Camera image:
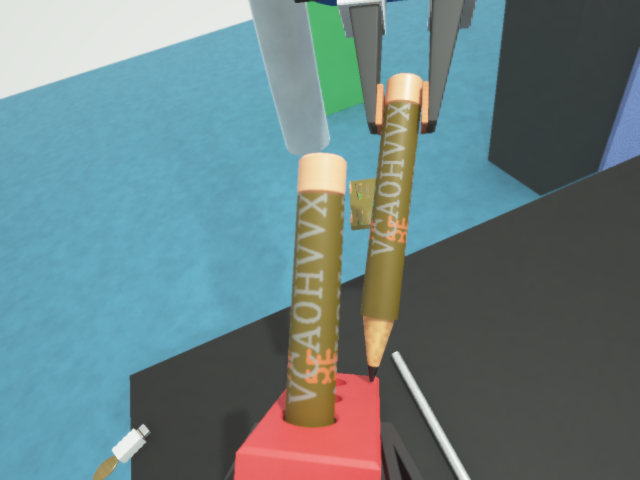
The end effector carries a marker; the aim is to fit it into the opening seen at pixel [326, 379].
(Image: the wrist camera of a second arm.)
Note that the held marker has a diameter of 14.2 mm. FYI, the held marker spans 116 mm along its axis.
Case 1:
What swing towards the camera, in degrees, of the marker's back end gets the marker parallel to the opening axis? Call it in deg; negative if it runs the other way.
-0.3

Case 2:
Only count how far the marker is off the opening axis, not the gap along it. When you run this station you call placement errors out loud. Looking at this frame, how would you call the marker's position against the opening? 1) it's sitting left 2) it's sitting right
2

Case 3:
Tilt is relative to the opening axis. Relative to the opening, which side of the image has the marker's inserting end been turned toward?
Left

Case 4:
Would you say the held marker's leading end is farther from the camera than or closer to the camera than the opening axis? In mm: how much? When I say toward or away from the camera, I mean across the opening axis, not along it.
1.3 mm closer
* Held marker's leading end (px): (371, 381)
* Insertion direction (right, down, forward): [-0.05, 1.00, -0.07]
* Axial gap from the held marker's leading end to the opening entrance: 1.1 mm
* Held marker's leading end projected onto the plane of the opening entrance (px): (371, 384)
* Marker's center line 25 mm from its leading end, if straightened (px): (374, 314)
